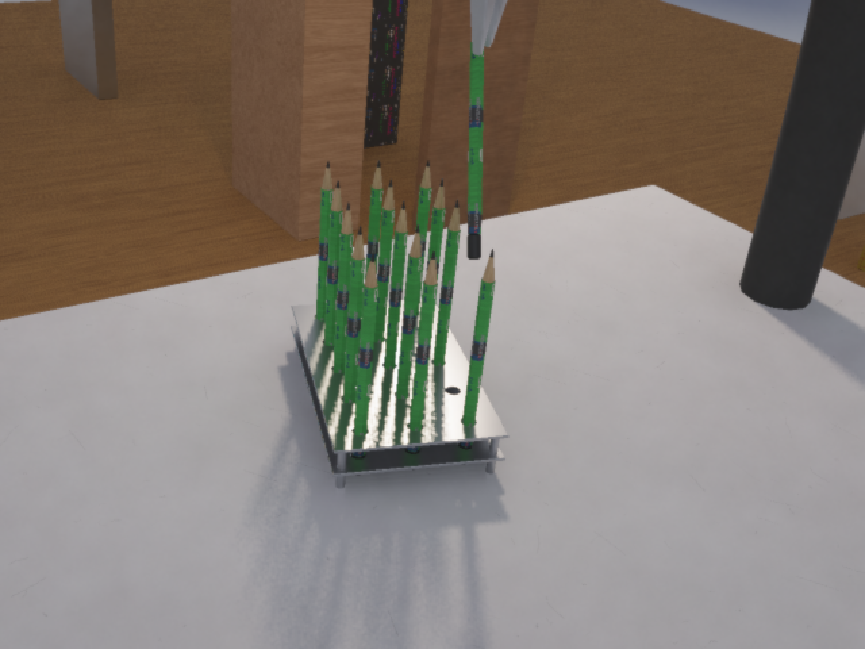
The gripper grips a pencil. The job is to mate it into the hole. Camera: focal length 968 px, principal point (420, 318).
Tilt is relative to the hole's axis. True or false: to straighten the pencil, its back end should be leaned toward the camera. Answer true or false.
true
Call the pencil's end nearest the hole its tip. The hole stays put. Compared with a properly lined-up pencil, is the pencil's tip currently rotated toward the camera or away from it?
The tip is rotated 31° toward the camera.
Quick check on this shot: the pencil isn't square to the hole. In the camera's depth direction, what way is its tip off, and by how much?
Toward the camera, 31°
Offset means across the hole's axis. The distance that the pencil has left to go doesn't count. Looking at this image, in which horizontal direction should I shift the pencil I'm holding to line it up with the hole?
To the left.
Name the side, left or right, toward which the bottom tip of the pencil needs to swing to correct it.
left
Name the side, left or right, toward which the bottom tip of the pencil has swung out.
right
